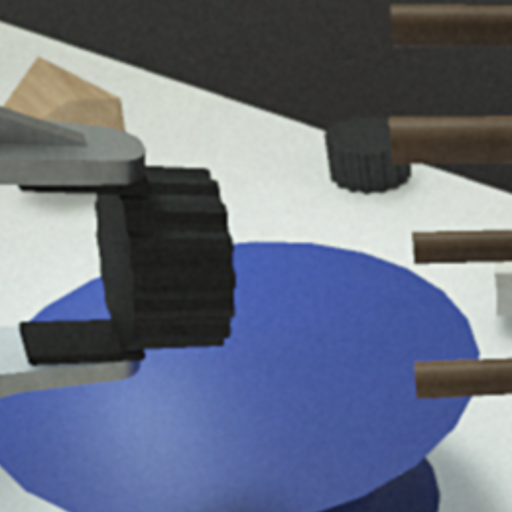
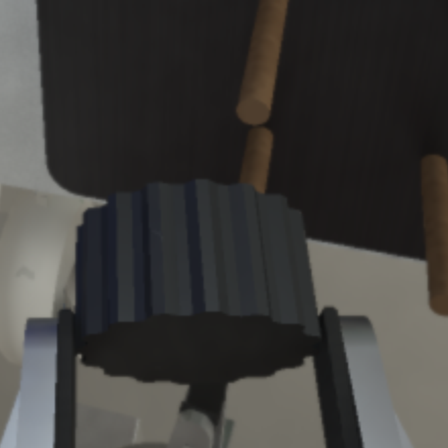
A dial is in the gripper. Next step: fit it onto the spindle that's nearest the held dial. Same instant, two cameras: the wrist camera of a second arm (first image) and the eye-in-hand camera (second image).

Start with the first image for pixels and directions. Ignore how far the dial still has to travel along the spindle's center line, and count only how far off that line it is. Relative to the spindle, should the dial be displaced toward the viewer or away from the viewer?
Toward the viewer
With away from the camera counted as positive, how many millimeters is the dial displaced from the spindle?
8 mm
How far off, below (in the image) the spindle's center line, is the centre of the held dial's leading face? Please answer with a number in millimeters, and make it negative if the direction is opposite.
1
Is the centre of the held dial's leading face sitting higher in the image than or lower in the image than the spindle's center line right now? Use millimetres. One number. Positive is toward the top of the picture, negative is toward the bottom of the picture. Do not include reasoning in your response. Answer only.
-1
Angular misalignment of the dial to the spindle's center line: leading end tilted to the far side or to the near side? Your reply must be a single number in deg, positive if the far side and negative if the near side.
25
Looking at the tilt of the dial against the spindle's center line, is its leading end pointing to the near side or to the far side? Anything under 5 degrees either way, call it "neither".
Far side
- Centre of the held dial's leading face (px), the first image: (211, 258)
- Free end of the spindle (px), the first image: (413, 248)
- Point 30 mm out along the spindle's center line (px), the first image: (225, 252)
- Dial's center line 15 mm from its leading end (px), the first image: (115, 258)
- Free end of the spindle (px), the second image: (253, 111)
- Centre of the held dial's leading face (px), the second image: (188, 229)
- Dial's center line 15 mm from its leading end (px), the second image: (197, 350)
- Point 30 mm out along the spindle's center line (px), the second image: (227, 248)
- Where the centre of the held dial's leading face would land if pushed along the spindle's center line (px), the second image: (225, 76)
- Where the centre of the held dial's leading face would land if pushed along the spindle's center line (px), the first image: (414, 253)
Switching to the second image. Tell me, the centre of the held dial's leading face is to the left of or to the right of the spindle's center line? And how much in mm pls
Left, 5 mm
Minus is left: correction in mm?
5 mm
